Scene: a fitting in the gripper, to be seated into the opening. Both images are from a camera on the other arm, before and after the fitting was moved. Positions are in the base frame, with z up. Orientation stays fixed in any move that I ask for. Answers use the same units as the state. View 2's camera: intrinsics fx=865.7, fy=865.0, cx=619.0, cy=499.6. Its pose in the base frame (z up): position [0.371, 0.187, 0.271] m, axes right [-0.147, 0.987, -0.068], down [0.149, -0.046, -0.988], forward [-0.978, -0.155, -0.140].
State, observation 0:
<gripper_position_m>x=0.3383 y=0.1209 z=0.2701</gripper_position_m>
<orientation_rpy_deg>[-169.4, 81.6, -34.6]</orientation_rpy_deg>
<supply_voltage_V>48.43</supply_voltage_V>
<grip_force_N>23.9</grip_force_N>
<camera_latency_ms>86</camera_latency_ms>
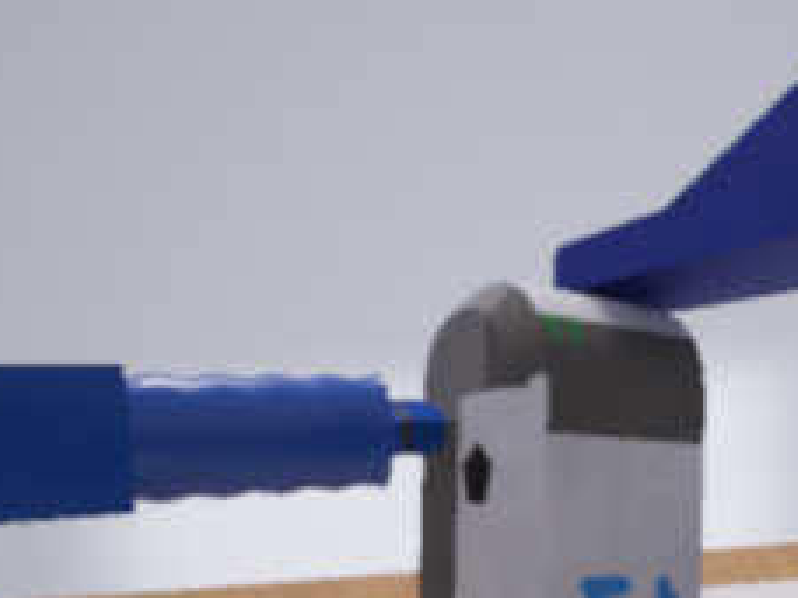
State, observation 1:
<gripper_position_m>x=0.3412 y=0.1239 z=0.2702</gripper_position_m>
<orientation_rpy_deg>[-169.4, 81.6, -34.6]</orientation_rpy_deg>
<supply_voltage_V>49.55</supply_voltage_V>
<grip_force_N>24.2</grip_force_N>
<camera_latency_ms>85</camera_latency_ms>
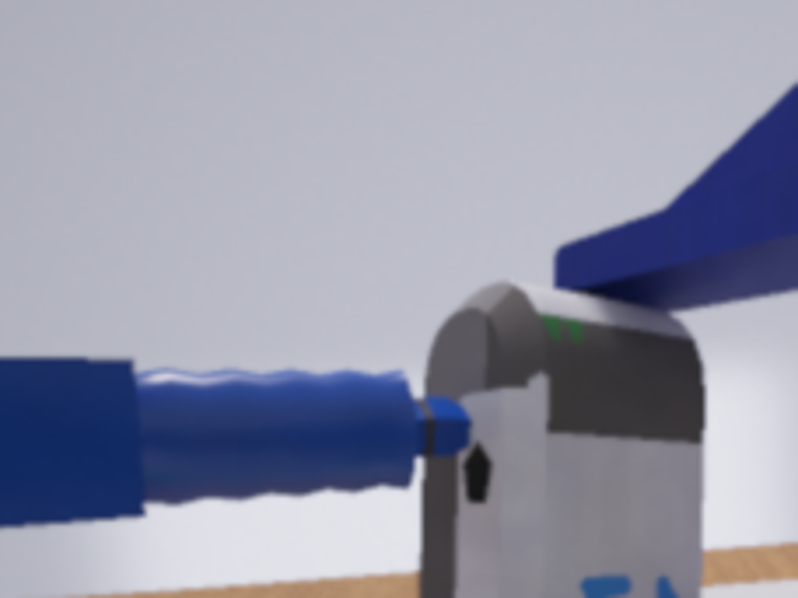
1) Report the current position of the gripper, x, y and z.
x=0.3412 y=0.1239 z=0.2702
